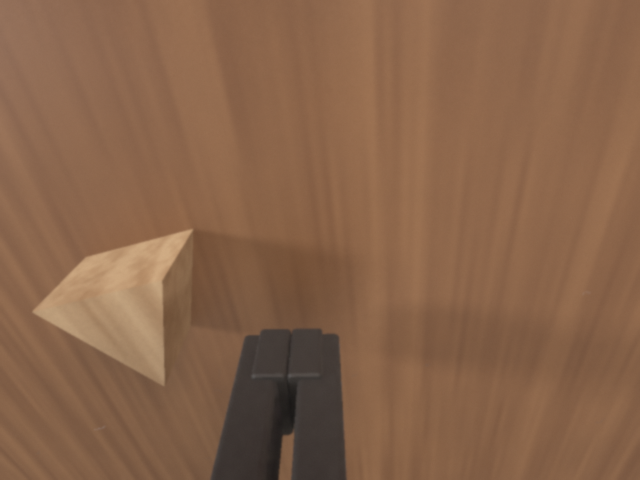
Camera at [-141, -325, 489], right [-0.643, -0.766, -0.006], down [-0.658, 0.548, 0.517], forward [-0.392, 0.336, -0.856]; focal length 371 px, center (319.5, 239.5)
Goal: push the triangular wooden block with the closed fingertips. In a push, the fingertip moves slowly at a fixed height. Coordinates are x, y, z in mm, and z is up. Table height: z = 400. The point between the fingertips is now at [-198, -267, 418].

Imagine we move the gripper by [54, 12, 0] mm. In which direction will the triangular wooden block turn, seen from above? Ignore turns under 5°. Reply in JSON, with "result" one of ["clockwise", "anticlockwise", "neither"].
{"result": "anticlockwise"}

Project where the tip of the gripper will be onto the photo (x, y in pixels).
[99, 259]

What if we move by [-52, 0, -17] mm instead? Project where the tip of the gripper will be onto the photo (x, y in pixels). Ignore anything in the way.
[390, 395]

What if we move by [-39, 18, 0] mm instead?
[331, 444]
